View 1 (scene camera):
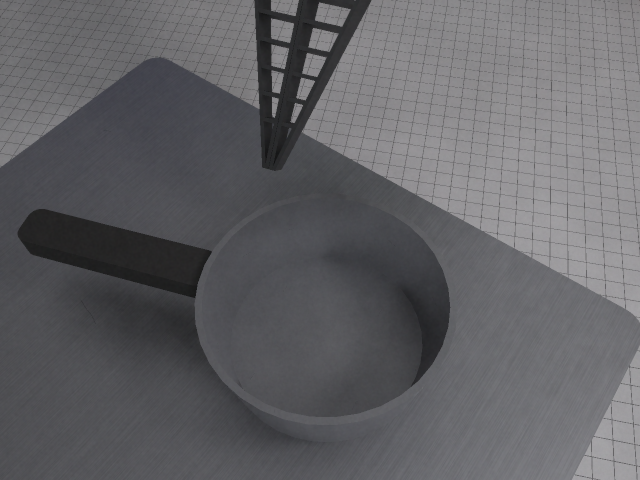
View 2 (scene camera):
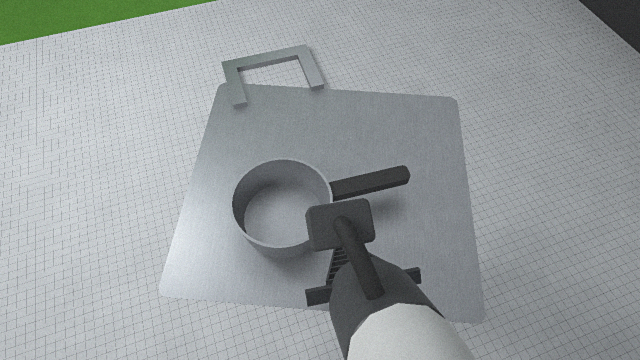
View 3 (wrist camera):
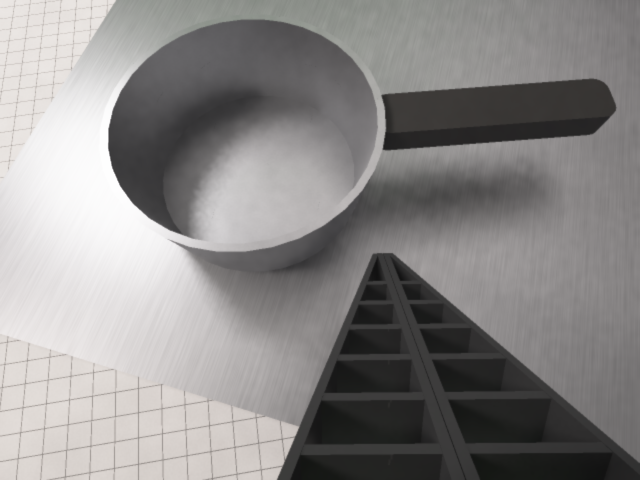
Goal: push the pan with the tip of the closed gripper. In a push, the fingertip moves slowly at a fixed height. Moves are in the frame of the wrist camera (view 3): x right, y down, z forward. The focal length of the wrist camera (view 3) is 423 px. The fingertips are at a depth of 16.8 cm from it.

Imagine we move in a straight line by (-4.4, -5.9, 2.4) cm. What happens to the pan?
It slides along with almost no turn.

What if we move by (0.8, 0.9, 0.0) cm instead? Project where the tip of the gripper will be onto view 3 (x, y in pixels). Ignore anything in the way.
(402, 289)

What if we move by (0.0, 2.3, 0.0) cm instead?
(382, 325)

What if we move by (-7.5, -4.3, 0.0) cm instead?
(193, 158)
